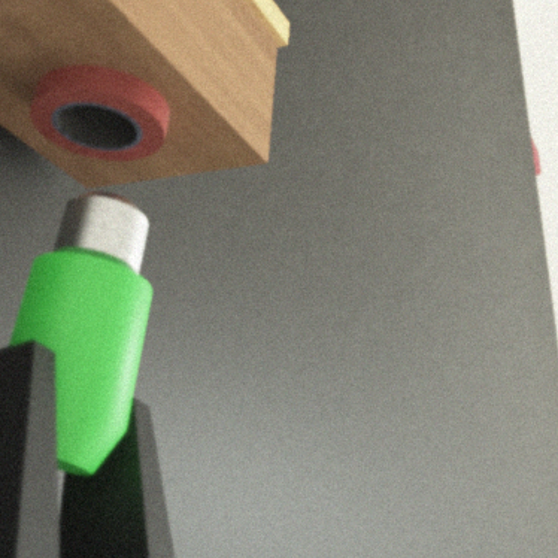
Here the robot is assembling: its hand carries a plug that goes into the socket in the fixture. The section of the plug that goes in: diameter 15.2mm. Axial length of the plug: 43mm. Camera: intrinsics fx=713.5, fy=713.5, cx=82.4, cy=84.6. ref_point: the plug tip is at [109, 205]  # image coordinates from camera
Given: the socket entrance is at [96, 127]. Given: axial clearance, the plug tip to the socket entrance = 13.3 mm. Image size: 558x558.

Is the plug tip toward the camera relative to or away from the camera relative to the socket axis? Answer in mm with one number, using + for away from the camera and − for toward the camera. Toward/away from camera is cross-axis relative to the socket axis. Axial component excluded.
3
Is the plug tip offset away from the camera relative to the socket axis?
yes
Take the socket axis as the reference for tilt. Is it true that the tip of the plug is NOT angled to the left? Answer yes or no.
yes
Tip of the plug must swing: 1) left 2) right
1
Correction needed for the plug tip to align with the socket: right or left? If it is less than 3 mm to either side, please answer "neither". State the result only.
left
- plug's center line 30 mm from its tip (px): [68, 375]
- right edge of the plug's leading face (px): [137, 212]
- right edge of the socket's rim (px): [137, 136]
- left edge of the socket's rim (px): [56, 118]
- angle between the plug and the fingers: 14.5°
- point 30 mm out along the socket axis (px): [60, 282]
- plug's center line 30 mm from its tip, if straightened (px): [73, 377]
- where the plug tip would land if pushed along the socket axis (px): [122, 142]
